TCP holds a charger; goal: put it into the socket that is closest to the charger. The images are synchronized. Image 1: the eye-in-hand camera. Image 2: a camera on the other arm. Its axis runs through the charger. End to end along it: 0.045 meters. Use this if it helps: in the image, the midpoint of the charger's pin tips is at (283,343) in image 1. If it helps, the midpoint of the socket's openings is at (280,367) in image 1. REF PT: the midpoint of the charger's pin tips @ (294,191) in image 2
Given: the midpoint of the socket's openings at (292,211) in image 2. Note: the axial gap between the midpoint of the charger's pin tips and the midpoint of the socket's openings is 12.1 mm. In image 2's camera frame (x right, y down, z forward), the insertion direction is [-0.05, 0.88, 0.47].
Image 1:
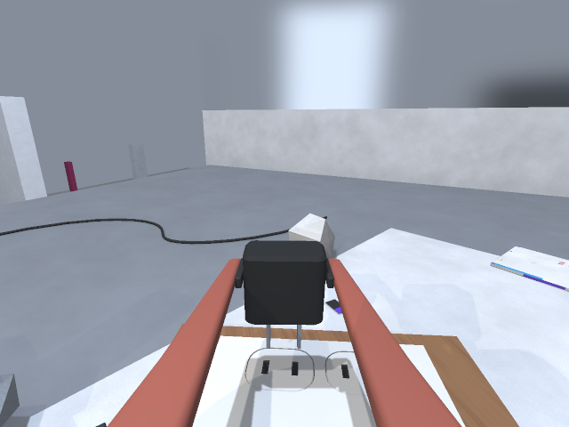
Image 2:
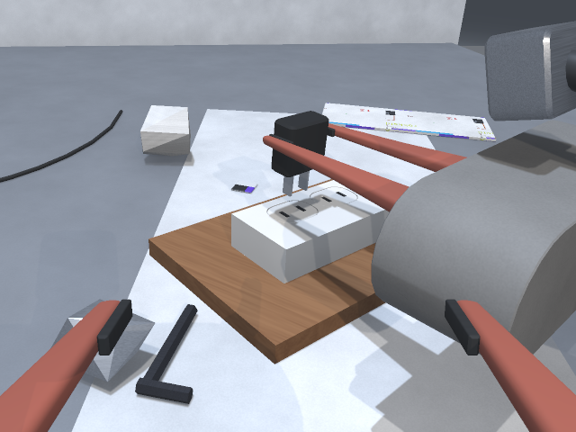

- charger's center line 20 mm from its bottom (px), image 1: (284,303)
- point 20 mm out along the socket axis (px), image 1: (280,328)
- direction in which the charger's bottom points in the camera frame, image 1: [-0.01, 0.94, 0.34]
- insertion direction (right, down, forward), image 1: [0.00, 0.95, 0.30]
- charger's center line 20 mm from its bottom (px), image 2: (298,160)
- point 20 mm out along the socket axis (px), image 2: (294,180)
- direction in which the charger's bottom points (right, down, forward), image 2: [-0.09, 0.87, 0.49]
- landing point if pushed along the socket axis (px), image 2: (293,210)
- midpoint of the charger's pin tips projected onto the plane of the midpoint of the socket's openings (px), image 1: (283,366)
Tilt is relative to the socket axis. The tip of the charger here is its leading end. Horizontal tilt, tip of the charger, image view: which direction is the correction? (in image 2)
Right
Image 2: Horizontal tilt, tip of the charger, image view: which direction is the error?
Left
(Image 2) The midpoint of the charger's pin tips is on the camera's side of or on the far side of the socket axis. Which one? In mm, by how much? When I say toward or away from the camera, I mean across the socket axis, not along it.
1.4 mm to the far side
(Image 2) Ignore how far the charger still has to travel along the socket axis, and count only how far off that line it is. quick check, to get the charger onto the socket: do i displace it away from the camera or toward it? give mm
toward the camera, 1.4 mm
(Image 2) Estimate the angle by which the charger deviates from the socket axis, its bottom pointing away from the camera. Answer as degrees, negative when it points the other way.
1
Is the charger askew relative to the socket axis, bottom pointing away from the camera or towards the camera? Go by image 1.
away
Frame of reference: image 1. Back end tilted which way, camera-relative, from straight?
Toward the camera.
